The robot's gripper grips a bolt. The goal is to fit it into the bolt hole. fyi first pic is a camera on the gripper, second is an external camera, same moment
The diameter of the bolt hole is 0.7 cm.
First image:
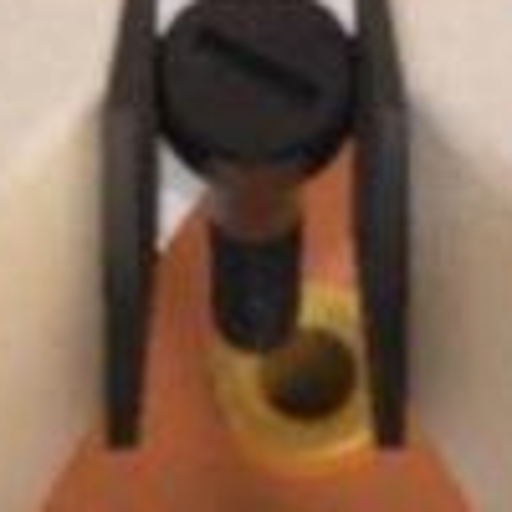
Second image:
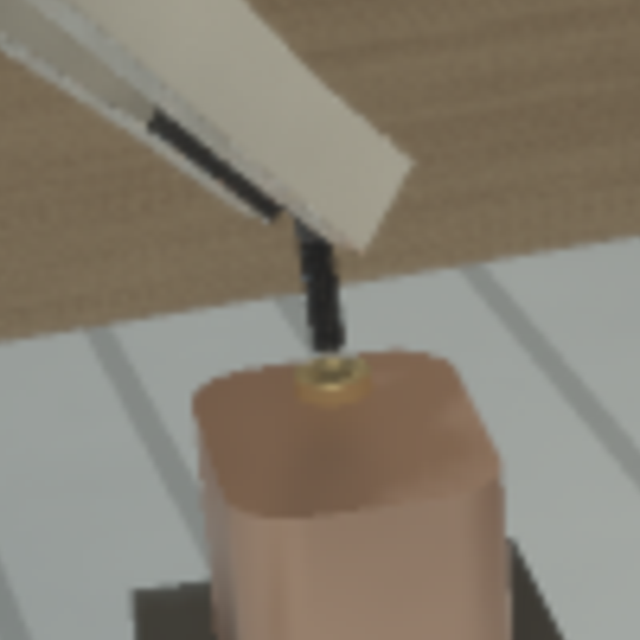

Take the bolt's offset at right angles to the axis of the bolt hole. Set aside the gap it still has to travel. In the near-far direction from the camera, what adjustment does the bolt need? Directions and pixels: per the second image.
Move it nearer the camera.
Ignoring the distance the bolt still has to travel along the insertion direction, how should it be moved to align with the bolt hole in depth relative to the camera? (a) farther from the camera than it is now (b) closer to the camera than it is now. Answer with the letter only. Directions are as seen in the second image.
b
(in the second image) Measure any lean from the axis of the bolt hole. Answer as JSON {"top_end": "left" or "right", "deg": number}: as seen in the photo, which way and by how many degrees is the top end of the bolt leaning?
{"top_end": "left", "deg": 3}
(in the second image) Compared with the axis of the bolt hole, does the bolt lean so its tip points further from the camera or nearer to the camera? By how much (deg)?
Further, 2°
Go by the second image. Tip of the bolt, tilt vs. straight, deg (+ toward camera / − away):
-2°
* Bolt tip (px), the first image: (256, 315)
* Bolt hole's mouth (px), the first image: (307, 364)
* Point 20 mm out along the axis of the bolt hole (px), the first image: (312, 229)
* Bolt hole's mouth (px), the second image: (332, 369)
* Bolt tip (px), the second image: (329, 346)
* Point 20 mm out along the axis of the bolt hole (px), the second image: (323, 254)
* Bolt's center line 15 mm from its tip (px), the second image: (317, 262)
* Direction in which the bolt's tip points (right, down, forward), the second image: [0.13, 0.86, 0.49]
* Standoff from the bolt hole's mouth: 0.2 cm
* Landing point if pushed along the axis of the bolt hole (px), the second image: (330, 359)
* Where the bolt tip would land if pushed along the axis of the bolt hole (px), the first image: (256, 330)
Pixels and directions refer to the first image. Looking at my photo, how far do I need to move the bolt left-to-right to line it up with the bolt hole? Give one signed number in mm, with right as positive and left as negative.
+3 mm
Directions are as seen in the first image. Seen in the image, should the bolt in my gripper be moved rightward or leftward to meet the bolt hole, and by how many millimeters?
Rightward, 3 mm
